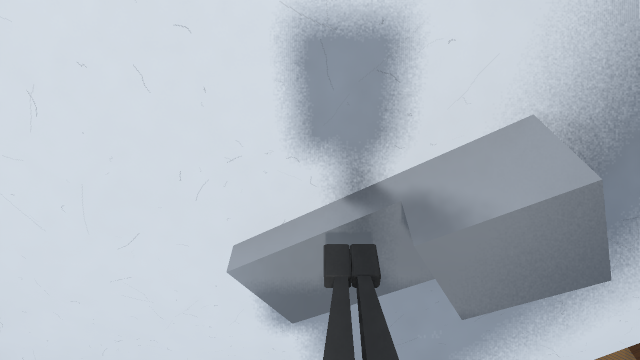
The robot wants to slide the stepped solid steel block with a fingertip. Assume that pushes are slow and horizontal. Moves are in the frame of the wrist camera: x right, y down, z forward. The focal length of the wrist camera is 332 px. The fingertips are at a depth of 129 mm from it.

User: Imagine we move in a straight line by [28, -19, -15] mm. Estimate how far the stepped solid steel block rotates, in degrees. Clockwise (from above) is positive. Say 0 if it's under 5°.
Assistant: 16

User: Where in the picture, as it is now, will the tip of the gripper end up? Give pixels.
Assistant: [435, 203]

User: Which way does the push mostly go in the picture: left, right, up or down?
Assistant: right

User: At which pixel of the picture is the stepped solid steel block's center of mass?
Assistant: [423, 240]

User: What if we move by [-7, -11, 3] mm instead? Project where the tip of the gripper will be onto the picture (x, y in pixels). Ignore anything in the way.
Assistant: [330, 221]

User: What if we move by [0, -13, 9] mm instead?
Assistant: [347, 214]

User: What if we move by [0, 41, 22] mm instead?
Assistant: [345, 329]

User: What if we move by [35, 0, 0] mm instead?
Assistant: [439, 249]

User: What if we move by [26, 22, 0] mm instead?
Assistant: [415, 305]

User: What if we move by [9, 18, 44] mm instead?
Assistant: [360, 266]

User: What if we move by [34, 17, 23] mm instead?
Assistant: [418, 275]
